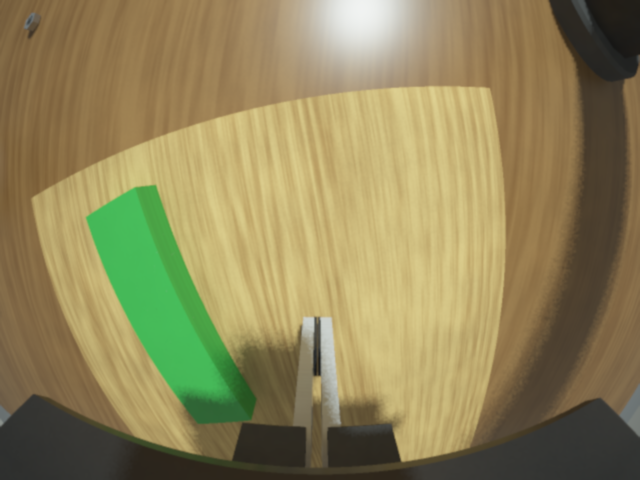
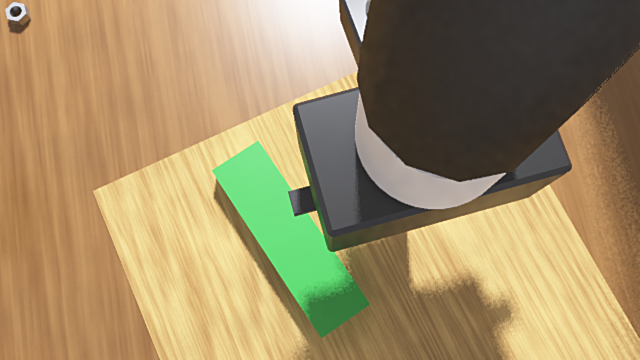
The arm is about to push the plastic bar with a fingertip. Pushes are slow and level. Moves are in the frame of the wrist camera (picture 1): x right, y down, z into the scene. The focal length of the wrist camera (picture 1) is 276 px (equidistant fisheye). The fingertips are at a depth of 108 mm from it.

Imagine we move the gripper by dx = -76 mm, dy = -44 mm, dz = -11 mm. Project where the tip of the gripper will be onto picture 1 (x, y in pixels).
(134, 221)

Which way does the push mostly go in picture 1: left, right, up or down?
left

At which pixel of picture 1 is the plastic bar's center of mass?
(170, 322)

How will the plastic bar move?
It slides, and turns counterclockwise by about 15° (seen from above).

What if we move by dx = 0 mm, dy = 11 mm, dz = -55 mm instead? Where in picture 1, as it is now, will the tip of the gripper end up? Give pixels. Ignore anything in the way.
(315, 441)

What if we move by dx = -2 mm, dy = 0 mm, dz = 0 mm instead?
(311, 329)

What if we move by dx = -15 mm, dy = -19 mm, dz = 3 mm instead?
(280, 282)

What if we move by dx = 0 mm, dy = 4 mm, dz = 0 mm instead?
(317, 339)

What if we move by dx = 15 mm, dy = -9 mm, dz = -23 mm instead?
(362, 324)

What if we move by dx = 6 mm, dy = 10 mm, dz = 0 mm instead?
(331, 352)

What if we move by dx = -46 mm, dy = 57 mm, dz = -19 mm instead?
(212, 453)
